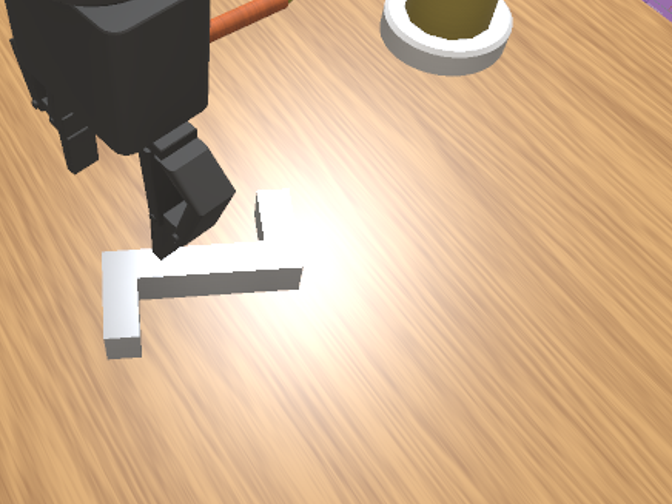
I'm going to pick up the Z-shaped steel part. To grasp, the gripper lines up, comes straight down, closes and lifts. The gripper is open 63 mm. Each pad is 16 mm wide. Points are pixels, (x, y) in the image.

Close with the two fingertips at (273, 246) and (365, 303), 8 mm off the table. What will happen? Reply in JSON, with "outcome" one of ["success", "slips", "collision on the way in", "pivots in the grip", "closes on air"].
{"outcome": "collision on the way in"}
